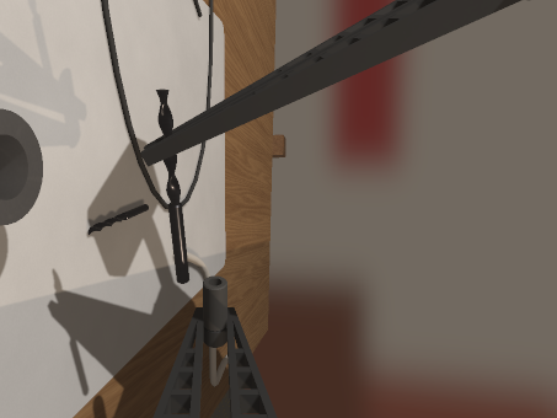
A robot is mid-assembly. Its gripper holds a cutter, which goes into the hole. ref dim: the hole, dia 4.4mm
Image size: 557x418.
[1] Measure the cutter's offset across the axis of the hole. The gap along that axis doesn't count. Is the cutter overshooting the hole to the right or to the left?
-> left

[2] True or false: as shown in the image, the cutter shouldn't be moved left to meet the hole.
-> True

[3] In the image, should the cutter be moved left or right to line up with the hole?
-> Right

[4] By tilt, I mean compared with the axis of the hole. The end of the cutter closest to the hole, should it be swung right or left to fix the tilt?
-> It should be swung left.

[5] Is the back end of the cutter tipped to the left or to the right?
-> left

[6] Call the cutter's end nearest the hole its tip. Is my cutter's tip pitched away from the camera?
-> Yes.
